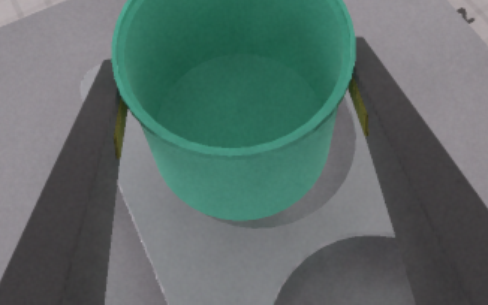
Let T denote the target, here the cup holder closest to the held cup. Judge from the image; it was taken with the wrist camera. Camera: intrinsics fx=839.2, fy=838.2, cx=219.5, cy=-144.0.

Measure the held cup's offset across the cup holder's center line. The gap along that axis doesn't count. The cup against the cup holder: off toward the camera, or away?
toward the camera

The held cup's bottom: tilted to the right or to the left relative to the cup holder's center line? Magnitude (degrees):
0°

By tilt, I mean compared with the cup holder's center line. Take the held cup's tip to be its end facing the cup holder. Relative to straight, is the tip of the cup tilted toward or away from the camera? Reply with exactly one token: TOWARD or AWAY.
AWAY

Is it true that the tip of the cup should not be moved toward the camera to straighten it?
No

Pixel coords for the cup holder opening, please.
[257, 131]

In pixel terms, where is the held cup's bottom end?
[240, 130]

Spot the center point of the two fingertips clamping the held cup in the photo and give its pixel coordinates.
[233, 55]

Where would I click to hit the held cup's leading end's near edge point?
[247, 220]

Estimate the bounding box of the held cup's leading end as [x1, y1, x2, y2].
[151, 53, 330, 219]

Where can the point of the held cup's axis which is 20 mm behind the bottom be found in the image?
[236, 89]

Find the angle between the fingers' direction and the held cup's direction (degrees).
59°

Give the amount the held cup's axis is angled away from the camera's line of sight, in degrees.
27°

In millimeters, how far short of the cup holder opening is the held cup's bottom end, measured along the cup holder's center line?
13 mm

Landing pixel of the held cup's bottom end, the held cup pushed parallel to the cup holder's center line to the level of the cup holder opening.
[243, 156]

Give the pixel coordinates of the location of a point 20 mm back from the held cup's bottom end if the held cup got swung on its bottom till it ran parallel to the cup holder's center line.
[236, 85]
